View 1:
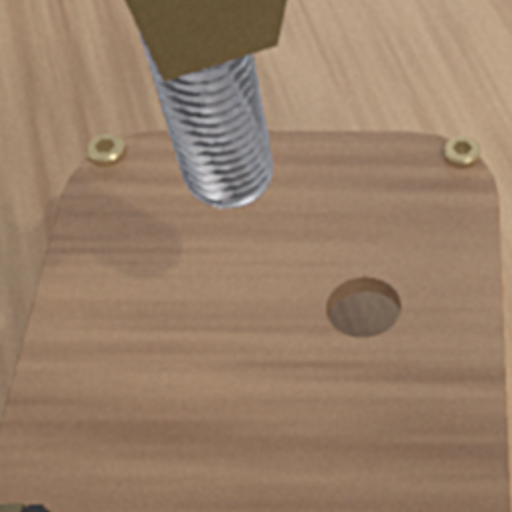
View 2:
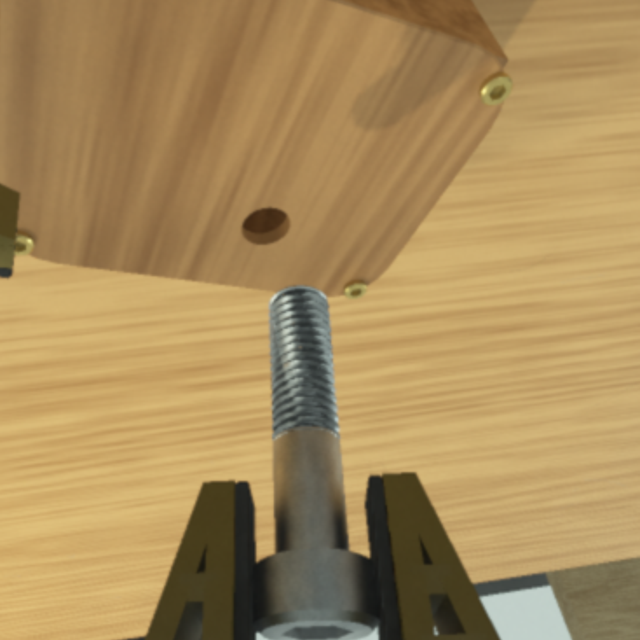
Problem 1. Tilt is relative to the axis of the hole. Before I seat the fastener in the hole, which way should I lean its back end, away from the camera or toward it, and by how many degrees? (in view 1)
Away from the camera, by 8 degrees.
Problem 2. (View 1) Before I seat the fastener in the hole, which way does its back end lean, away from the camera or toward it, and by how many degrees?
Toward the camera, by 8 degrees.
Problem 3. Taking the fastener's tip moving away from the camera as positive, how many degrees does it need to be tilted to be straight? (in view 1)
-8°
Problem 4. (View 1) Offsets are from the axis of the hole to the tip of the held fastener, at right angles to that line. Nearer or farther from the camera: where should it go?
farther
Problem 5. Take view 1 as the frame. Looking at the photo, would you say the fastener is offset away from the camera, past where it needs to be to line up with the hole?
No
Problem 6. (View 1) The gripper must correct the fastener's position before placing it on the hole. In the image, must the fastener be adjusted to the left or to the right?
To the right
